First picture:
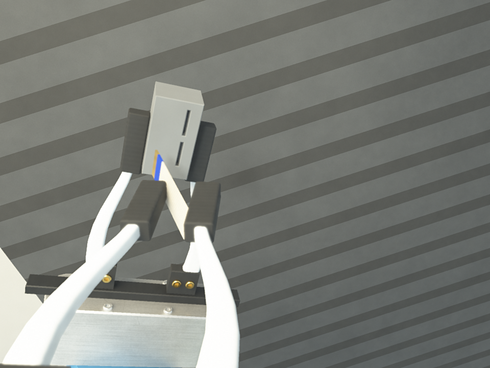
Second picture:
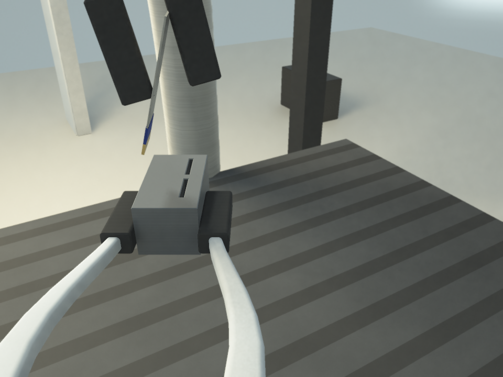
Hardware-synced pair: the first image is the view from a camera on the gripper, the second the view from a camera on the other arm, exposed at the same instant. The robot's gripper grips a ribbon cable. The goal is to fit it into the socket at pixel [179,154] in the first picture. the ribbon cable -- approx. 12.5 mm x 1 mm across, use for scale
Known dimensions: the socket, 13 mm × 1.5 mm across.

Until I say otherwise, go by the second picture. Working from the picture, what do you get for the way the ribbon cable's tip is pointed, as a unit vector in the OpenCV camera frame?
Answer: [-0.27, 0.82, 0.51]
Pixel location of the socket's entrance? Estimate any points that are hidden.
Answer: [183, 187]
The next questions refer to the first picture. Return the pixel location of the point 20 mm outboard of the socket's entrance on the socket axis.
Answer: [181, 175]
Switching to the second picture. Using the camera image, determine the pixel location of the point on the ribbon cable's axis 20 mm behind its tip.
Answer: [154, 92]
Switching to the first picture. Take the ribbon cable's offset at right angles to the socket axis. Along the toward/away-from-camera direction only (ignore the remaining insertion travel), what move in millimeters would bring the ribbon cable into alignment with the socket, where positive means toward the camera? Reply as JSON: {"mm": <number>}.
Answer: {"mm": -5}
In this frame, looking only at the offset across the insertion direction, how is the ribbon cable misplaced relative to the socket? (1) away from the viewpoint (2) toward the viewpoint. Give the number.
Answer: 2
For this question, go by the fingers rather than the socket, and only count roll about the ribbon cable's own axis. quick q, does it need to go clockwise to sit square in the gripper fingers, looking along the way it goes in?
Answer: no
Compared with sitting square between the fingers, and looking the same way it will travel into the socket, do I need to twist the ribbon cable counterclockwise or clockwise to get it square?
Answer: counterclockwise
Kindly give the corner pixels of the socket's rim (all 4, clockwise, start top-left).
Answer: [180, 142], [183, 142], [178, 166], [175, 165]
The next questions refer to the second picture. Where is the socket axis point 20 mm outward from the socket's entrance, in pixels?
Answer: [179, 136]
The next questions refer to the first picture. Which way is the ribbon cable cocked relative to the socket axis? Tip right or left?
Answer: Left
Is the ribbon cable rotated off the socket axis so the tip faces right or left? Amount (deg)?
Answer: 15 degrees left
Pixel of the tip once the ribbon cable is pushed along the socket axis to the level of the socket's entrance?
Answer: [154, 146]
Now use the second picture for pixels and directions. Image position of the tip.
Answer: [145, 146]
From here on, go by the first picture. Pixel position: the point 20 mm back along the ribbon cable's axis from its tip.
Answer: [167, 187]
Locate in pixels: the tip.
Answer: [154, 162]
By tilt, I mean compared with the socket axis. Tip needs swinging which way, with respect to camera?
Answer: Away from the camera.
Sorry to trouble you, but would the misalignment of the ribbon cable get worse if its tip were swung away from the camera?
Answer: No
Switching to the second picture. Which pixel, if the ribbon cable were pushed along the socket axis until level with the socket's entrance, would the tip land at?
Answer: [150, 184]
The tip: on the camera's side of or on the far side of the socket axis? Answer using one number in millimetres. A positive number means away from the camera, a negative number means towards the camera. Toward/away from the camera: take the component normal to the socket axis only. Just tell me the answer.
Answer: 5
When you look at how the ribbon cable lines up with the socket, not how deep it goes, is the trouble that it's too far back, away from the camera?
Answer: Yes
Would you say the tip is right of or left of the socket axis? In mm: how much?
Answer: 12 mm left
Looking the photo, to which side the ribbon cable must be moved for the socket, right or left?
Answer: Right
